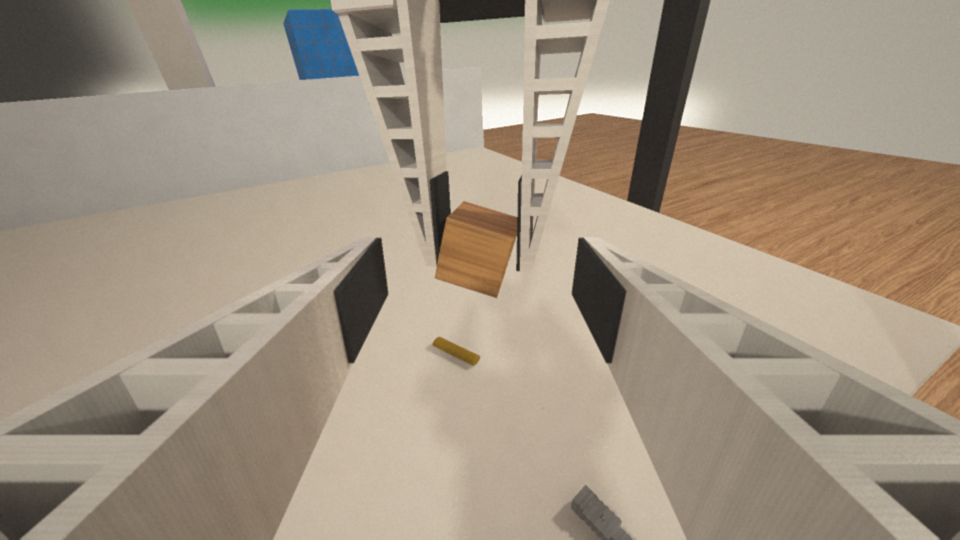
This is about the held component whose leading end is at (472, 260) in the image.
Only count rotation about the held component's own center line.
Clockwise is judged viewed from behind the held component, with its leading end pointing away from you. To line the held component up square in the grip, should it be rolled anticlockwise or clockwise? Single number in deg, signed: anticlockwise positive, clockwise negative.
-15
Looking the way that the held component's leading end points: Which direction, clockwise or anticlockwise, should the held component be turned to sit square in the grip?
clockwise
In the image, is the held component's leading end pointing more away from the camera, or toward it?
toward
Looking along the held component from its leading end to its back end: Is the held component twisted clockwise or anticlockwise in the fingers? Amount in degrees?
clockwise, 15°
